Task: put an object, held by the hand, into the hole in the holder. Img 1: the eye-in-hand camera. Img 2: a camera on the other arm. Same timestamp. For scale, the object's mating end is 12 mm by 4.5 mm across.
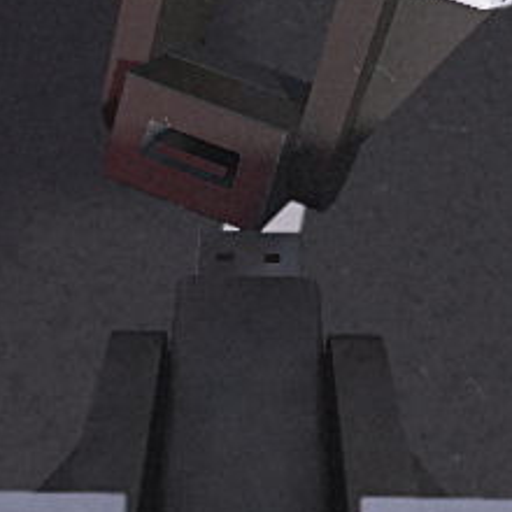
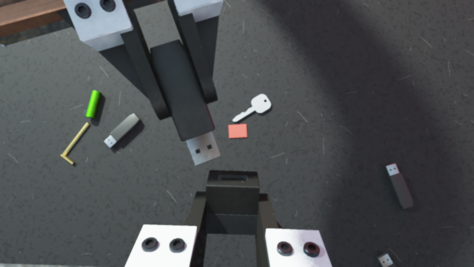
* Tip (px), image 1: [249, 245]
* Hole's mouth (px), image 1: [189, 154]
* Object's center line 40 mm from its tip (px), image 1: [243, 502]
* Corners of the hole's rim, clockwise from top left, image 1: [149, 119], [241, 154], [230, 190], [140, 155]
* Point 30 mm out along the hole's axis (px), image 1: [77, 231]
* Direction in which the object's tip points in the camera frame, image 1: [-0.01, -0.47, 0.88]
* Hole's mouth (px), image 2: [233, 177]
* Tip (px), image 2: [207, 160]
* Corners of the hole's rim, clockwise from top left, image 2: [219, 174], [247, 175], [247, 181], [218, 180]
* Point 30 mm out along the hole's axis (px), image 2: [235, 108]
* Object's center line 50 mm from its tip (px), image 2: [166, 48]
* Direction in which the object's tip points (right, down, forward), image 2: [0.32, 0.93, 0.15]
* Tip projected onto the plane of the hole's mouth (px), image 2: [207, 170]
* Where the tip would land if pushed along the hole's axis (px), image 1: [262, 232]
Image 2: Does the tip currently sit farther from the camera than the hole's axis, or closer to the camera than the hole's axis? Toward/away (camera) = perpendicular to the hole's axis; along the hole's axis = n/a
Farther
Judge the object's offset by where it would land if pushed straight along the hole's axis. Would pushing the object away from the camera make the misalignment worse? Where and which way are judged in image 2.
Yes
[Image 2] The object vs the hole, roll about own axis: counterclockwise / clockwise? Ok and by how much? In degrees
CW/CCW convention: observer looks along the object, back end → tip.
Counterclockwise, 12°
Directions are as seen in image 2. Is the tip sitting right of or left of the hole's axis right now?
Left
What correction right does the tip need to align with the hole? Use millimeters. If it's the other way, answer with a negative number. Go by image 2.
11.1
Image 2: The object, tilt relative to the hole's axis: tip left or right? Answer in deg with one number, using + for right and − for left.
20
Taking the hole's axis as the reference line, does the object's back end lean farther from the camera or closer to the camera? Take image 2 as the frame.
Farther
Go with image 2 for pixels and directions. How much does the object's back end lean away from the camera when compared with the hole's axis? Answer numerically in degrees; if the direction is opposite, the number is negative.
11
